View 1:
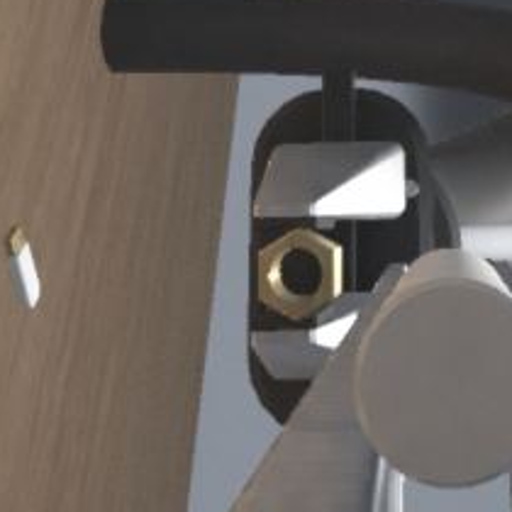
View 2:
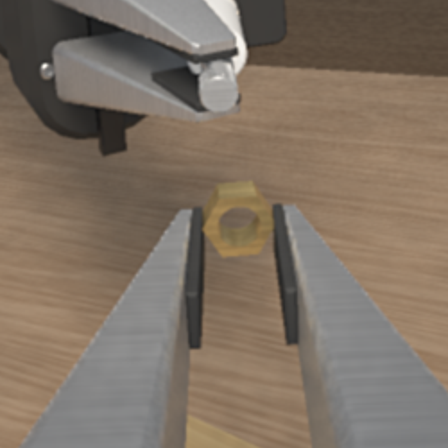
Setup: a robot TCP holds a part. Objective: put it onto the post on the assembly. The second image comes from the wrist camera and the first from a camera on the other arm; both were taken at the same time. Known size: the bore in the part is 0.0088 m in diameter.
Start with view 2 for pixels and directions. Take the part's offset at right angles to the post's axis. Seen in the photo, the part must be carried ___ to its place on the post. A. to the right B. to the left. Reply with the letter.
B
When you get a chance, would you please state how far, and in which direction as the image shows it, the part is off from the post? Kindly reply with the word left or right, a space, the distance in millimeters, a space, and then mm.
right 1.7 mm
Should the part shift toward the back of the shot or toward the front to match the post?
Toward the front
